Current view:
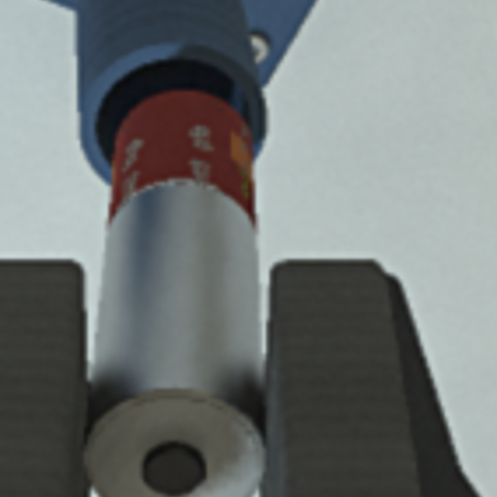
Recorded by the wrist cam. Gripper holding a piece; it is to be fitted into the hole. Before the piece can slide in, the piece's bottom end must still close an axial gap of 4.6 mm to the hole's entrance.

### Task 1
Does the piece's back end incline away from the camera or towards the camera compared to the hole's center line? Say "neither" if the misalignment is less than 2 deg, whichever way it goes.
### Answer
towards

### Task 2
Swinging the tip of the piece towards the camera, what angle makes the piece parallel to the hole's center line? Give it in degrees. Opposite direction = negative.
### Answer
5
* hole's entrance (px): (173, 126)
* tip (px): (184, 150)
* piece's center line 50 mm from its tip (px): (174, 464)
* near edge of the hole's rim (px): (164, 58)
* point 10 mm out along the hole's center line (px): (180, 178)
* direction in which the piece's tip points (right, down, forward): [0.10, -0.44, 0.89]
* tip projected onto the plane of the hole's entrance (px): (180, 126)
